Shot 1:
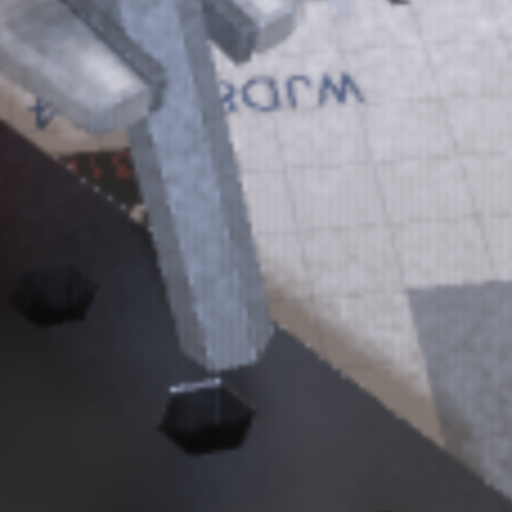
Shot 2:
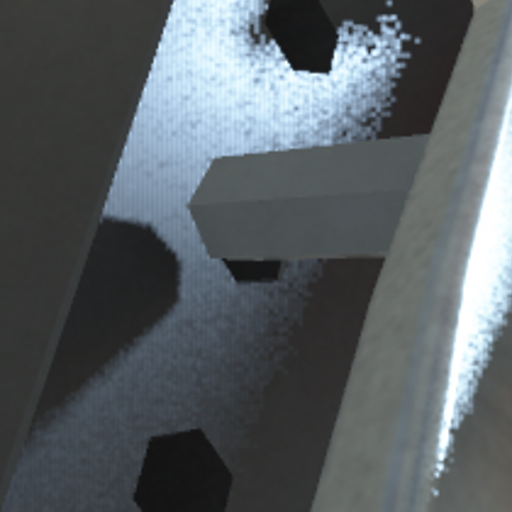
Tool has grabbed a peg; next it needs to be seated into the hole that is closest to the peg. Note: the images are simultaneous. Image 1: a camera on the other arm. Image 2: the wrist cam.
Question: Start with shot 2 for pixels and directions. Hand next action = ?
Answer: Tilt the peg's back end 10.7° up in the image and 10.0° away from the camera, pivoting on its tip. Turn it 4.6° counterclockwise, as seen from its back end. Move the peg 2 mm down in the image and 6 mm away from the camera. Then slide it straight in.
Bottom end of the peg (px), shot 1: x=229, y=345
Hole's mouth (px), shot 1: x=206, y=417
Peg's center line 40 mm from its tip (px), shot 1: x=154, y=36
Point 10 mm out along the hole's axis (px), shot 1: x=205, y=358
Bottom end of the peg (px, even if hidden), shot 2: x=232, y=209
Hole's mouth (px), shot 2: x=251, y=231
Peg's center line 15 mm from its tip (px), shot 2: x=343, y=202
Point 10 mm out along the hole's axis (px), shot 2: x=326, y=203
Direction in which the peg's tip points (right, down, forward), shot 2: [-0.79, 0.07, 0.61]
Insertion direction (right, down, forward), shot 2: [-0.82, 0.29, 0.49]
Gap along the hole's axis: 5 mm
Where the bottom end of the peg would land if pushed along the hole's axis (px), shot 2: x=195, y=224
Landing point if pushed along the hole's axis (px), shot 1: x=229, y=374
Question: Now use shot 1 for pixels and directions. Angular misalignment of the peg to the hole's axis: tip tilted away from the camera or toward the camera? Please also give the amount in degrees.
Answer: Toward, 10.2°
